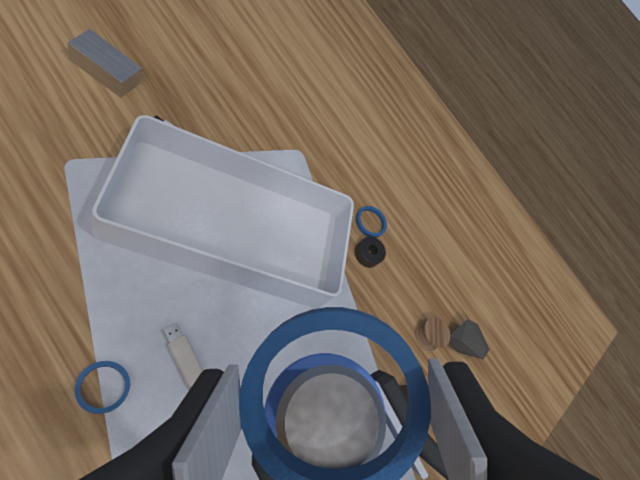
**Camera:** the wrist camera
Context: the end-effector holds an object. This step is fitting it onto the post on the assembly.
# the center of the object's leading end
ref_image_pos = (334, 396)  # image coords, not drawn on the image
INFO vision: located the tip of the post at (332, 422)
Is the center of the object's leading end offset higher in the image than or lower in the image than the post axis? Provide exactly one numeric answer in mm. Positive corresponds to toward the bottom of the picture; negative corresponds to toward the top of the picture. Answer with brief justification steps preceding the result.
Leading end at (334, 396), post at (332, 422)
Gap along the axis ≈ 8.6 mm
Pushed straight on, it lands at (331, 395)
Its miss has a component of 26.7 px toward the top of the picture
Scale that way ≈ 4.86 px/mm
Offset = 26.7 / 4.86 = 5.5 mm
Final answer: -5.5
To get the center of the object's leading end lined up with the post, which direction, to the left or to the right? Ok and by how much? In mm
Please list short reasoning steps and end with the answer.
Leading end at (334, 396), post at (332, 422)
Gap along the axis ≈ 8.6 mm
Pushed straight on, it lands at (331, 395)
Its miss has a component of 0.7 px to the left
Scale that way ≈ 4.54 px/mm
Offset = 0.7 / 4.54 = 0.2 mm
Final answer: Right, 0.2 mm
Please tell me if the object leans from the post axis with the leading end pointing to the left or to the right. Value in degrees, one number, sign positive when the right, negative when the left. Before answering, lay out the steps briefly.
Leading end at (334, 396)
10 mm back along its center line: (333, 416)
If it were straight, that would be at (339, 398)
The difference has a component of 6.3 px to the left
At about 5.47 px/mm, that's 6.3 / 5.47 = 1.2 mm
Its tail end leans asin(1.2 / 10) = 7° that way, so its leading end points to the right
Final answer: +7
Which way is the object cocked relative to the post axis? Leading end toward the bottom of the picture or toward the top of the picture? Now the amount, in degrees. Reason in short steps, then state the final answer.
Leading end at (334, 396)
10 mm back along its center line: (333, 416)
If it were straight, that would be at (339, 398)
The difference has a component of 18.5 px toward the bottom of the picture
At about 5.85 px/mm, that's 18.5 / 5.85 = 3.2 mm
Its tail end leans asin(3.2 / 10) = 19° that way, so its leading end points toward the top of the picture
Final answer: Up, 19°
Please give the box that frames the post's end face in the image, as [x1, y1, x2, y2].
[284, 373, 378, 474]
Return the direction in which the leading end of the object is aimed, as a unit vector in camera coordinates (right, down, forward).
[0.06, -0.01, 1.00]
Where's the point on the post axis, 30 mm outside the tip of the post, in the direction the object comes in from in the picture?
(348, 437)
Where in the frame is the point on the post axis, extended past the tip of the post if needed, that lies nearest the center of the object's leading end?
(335, 425)
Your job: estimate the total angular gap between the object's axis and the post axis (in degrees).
20°
